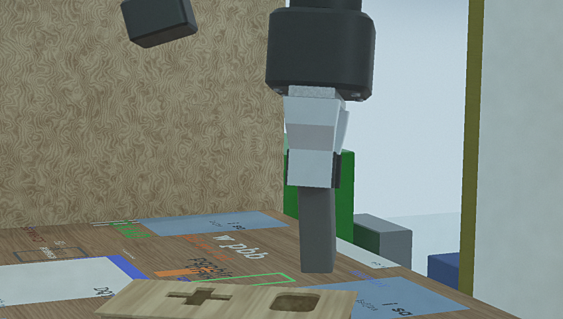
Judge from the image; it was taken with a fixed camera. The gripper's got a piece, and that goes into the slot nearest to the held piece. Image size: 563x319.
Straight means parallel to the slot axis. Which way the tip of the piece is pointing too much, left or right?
It points too much to the right.
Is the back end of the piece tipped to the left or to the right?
left
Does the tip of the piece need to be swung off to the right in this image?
No.
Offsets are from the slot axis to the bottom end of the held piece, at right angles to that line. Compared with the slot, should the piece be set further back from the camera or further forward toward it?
Further forward
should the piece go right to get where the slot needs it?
no
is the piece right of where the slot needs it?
yes
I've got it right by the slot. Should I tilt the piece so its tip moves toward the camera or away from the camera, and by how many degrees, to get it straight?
Tip toward the camera, 10°
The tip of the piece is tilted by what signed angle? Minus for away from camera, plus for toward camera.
-10°
